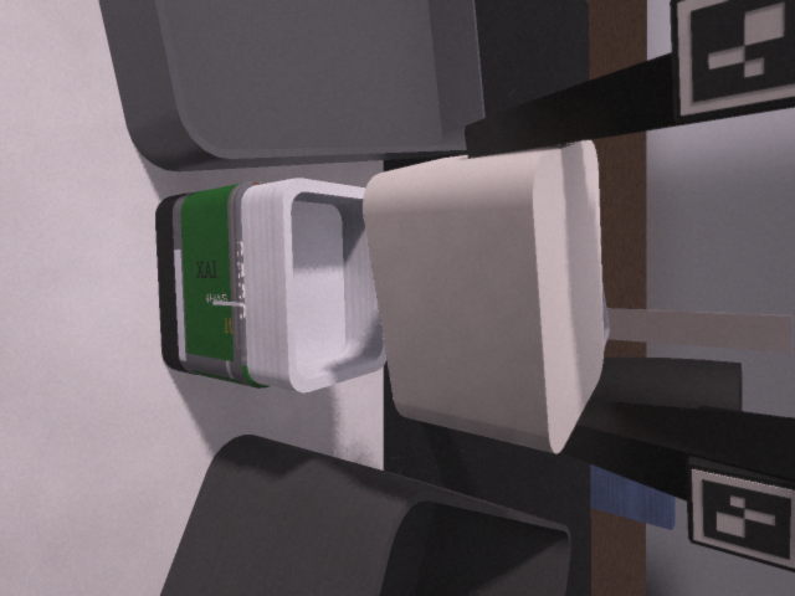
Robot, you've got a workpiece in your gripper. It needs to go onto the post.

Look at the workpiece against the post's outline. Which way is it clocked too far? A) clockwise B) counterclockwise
B
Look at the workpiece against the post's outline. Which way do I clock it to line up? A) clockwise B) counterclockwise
A
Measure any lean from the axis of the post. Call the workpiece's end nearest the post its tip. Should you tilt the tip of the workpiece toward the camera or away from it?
away
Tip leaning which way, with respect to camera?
Toward the camera.
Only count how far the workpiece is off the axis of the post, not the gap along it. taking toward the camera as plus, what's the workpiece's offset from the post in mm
-4.0 mm
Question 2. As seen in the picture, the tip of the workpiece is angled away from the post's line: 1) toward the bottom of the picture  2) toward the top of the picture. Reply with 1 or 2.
2
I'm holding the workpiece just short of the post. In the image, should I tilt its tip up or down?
Down
